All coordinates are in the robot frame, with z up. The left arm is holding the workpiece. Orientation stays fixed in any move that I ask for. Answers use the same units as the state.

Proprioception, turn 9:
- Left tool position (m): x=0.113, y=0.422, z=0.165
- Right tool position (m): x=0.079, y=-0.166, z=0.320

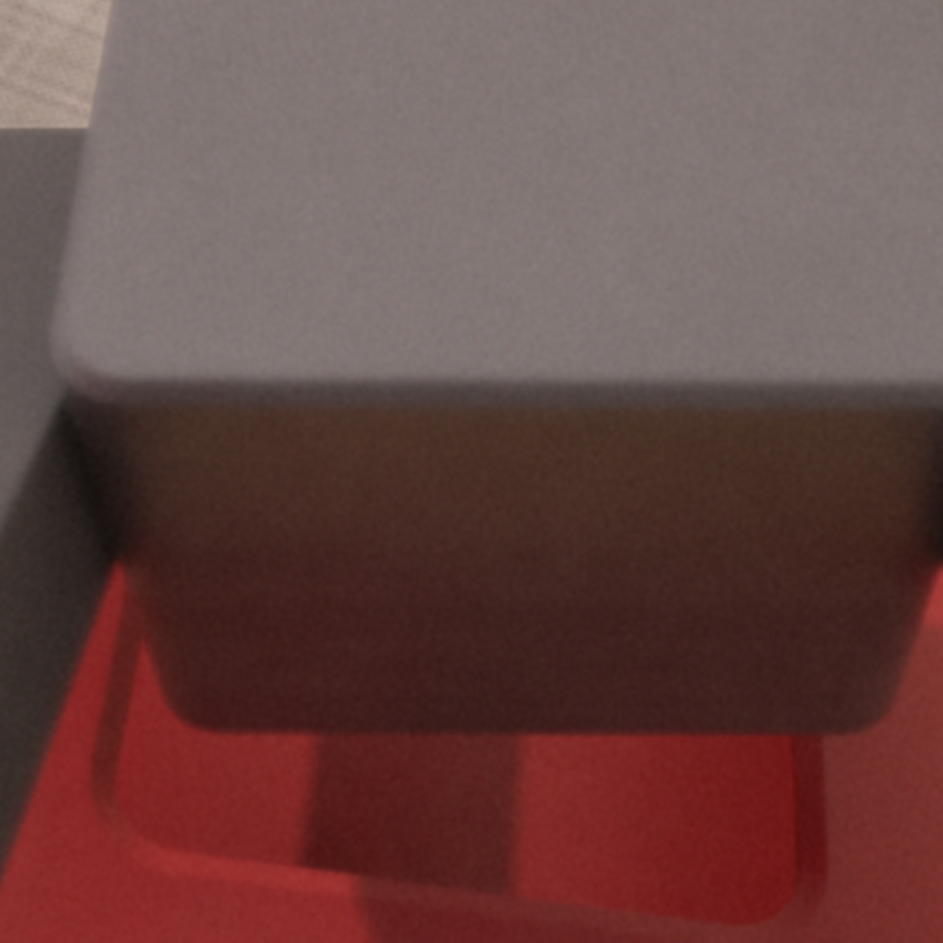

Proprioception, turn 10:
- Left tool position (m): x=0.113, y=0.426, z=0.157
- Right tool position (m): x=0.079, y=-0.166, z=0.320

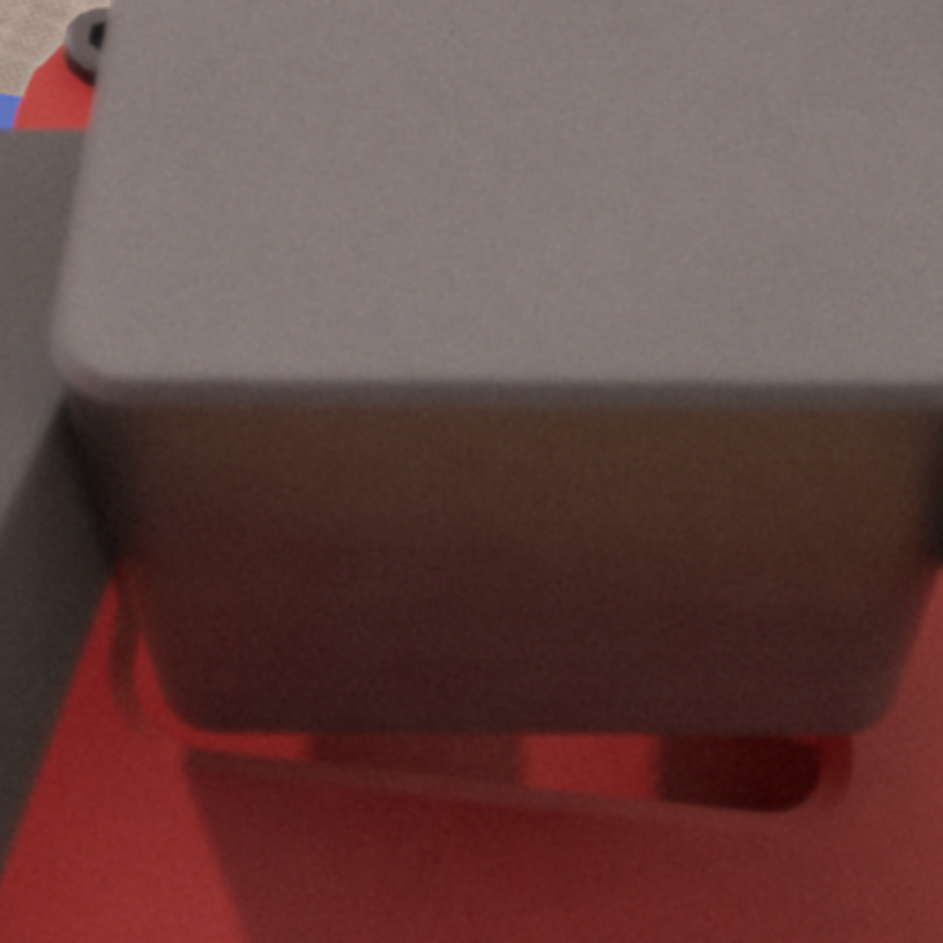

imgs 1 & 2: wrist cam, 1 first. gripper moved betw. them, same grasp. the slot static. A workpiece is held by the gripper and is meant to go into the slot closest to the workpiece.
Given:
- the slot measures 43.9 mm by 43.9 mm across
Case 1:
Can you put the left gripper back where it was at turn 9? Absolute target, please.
x=0.113, y=0.422, z=0.165
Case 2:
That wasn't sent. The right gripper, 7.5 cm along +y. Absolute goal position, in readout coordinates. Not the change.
x=0.079, y=-0.091, z=0.320
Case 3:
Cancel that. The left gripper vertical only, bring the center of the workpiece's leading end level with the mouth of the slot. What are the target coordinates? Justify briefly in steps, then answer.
Now at x=0.113, y=0.426, z=0.157
Move by x=0.000, y=0.000, z=-0.009
x: 0.113 + 0.000 = 0.113
y: 0.426 + 0.000 = 0.426
z: 0.157 - 0.009 = 0.148
Answer: x=0.113, y=0.426, z=0.148
